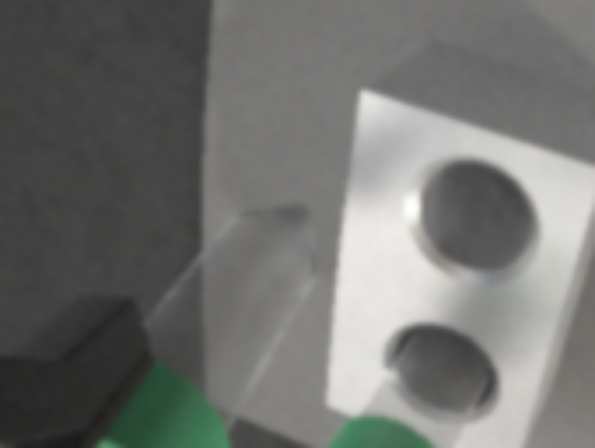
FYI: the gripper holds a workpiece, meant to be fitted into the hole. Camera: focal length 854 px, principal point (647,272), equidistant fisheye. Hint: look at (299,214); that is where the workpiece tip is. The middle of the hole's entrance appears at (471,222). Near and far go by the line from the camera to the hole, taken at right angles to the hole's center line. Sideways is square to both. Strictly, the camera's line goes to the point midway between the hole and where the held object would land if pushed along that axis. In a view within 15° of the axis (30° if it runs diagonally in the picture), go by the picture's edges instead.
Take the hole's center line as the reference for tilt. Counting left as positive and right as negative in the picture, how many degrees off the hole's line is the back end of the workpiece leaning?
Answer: -7°

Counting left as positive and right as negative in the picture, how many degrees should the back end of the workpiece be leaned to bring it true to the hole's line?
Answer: 7°

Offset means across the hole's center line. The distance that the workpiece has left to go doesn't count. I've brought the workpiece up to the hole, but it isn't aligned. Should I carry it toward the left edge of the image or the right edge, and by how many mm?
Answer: The right edge, 23.5 mm

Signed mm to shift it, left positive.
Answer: -23.5 mm
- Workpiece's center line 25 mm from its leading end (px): (246,287)
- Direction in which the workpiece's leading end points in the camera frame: [0.00, -0.51, 0.86]
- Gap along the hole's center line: 5.4 mm
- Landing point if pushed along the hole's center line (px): (313,201)
